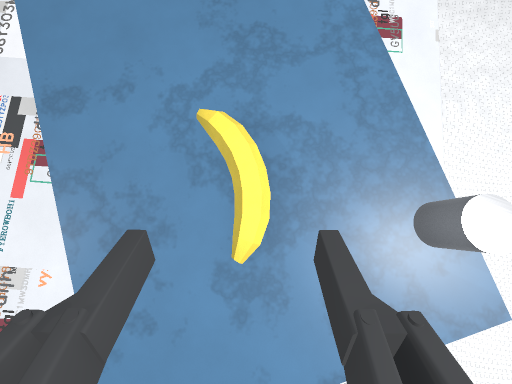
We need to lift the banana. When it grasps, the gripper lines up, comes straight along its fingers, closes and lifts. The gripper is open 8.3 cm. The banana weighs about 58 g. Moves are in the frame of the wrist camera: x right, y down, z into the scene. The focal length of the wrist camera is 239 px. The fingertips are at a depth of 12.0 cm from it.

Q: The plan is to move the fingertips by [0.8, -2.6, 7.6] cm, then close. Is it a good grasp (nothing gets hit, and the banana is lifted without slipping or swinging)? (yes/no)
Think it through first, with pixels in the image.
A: Open fingertips: [201, 193] and [303, 193]
Their height above the table: 1.3 cm
Way in: clear.
The fingers overlap it by 2.3 cm from their tips.
Width at the pads: 2.9 cm
Once gripped, the pads press on it head-on.
Weight: about 58 g
Center of mass: [241, 175]
The pads can hold that.
Answer: yes
